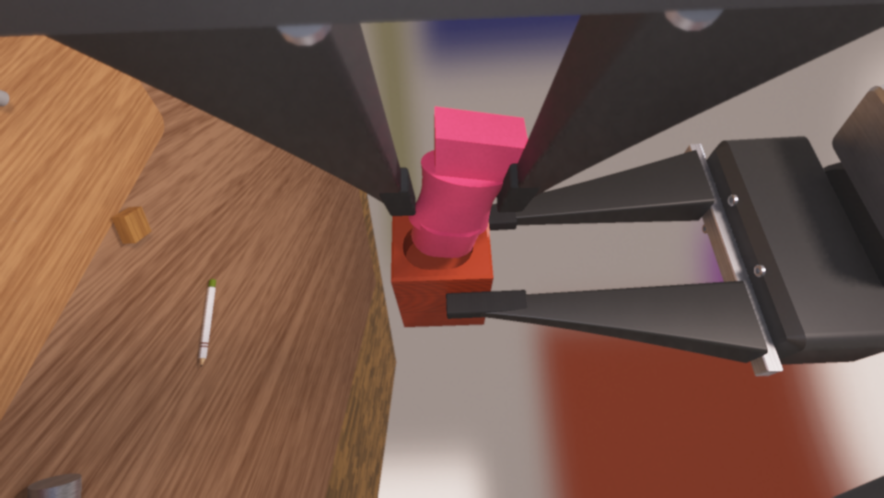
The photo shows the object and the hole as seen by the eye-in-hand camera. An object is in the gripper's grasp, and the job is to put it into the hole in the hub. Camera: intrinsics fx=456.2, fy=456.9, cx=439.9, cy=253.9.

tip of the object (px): (442, 238)
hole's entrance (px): (438, 245)
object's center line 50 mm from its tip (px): (473, 151)
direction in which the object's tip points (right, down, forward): [-0.19, 0.52, 0.84]
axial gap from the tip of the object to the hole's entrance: 5.5 mm
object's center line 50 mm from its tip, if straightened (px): (439, 160)
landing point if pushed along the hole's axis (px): (442, 244)
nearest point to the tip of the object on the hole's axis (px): (437, 238)
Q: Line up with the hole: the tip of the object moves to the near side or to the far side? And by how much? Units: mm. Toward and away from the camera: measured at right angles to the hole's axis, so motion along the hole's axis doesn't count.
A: near side, 0.1 mm
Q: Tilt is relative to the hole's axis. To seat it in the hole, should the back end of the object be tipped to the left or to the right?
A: left
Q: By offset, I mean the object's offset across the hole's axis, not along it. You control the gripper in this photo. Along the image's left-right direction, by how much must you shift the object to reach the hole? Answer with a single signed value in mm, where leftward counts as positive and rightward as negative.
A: +2.0 mm
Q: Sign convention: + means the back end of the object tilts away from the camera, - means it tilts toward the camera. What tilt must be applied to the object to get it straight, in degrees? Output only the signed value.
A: -4.4
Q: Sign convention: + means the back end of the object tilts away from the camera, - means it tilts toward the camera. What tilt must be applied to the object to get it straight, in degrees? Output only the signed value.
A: -4.4
